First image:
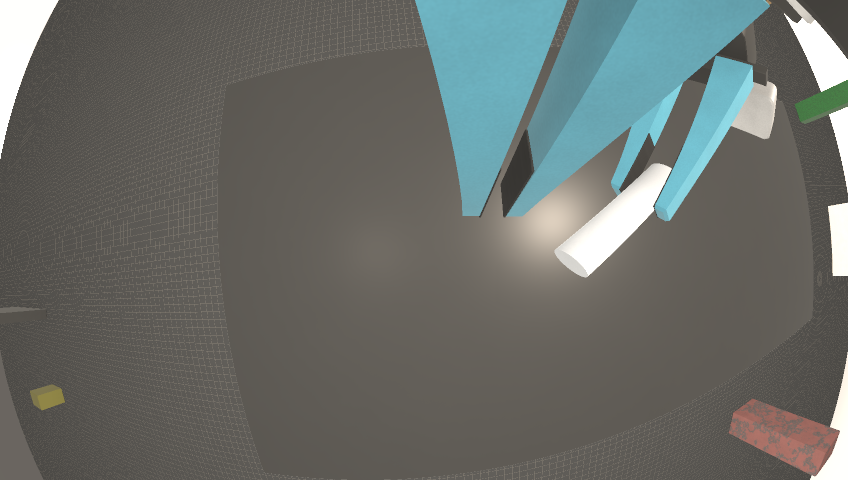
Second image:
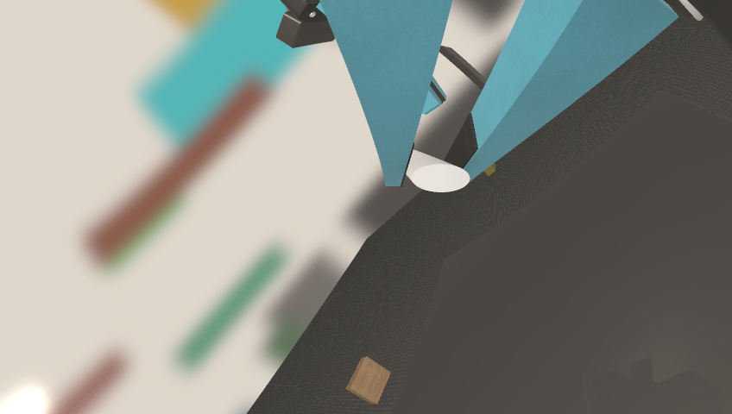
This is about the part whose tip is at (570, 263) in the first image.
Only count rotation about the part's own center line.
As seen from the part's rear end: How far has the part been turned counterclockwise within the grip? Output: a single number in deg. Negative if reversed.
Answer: 0
